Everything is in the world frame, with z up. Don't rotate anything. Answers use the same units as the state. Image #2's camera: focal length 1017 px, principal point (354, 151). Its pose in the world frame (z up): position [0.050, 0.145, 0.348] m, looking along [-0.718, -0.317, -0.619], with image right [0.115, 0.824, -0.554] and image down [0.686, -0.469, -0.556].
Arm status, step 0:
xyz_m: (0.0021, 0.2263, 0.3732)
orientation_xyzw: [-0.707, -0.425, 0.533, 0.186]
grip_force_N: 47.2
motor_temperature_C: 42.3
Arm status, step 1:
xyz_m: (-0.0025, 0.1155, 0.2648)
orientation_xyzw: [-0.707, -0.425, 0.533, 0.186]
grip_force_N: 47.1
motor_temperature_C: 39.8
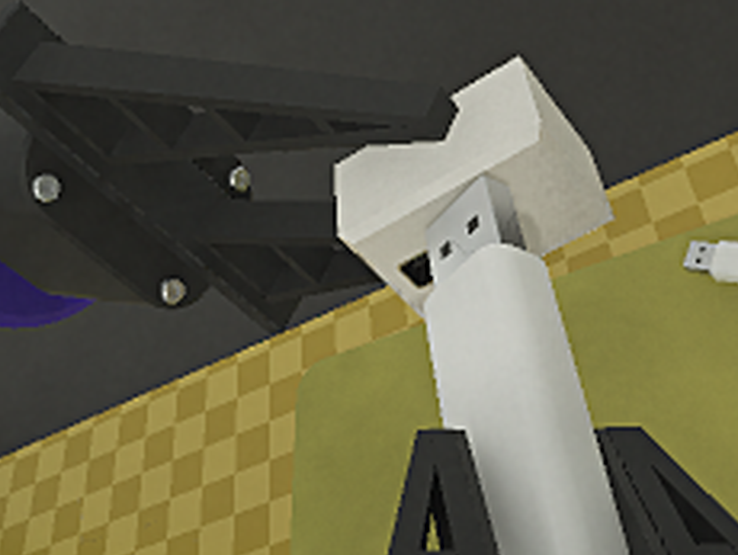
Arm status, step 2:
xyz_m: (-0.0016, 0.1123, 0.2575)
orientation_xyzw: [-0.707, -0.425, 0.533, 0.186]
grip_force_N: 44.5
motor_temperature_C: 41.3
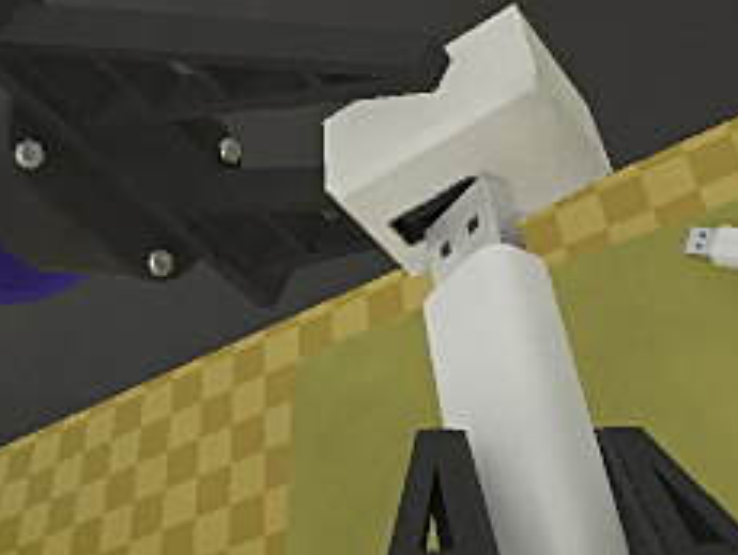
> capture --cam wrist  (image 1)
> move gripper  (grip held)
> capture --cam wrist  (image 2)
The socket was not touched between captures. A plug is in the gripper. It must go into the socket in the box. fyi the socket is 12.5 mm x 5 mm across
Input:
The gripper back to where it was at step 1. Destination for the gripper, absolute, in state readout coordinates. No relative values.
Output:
(-0.0025, 0.1155, 0.2648)

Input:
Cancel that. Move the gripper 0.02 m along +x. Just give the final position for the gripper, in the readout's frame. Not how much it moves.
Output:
(0.0184, 0.1123, 0.2575)
